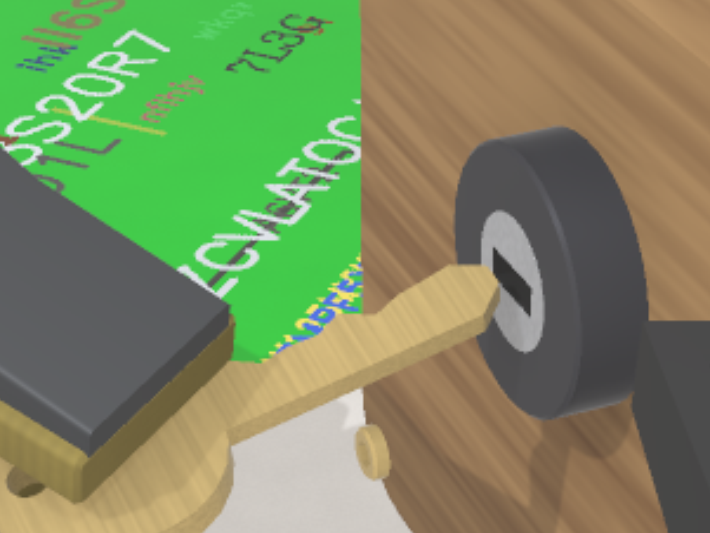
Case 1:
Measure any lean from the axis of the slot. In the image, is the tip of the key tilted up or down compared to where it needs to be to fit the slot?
up
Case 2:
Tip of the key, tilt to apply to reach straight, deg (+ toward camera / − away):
-7.2°
